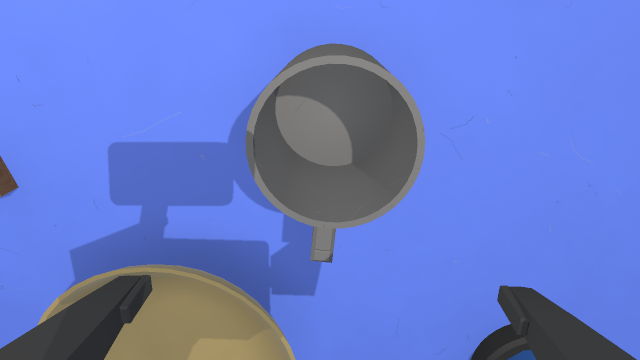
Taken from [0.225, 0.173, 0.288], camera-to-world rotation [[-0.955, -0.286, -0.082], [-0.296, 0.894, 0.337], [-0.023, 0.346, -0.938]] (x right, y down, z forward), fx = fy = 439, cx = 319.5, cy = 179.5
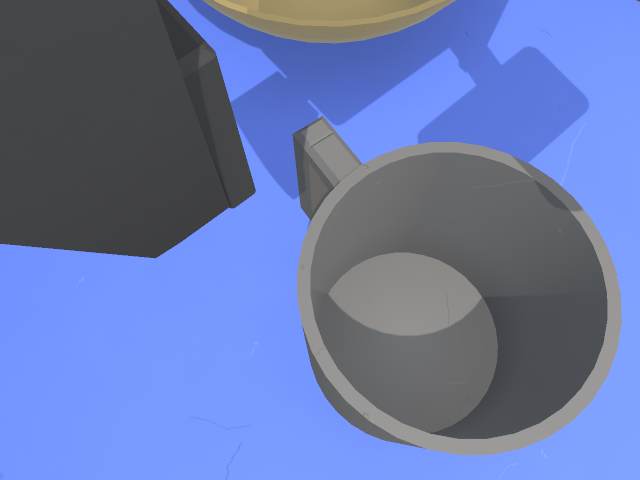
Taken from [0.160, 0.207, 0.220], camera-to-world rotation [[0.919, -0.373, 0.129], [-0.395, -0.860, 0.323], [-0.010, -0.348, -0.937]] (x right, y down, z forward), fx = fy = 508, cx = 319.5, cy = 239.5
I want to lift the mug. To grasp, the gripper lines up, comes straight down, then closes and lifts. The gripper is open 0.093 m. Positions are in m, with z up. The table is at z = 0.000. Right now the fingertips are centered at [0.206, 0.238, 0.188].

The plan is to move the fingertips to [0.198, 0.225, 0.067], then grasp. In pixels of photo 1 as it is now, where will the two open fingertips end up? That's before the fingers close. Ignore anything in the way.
[260, 133] and [440, 137]

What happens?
A finger hits the mug on the way in.

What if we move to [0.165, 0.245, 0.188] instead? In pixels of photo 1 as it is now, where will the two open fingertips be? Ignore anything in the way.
[290, 339] and [622, 350]

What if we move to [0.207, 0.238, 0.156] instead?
[184, 227] and [459, 235]

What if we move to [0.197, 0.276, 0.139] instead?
[204, 295] and [434, 302]

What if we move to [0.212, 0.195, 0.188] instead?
[158, 124] and [557, 134]
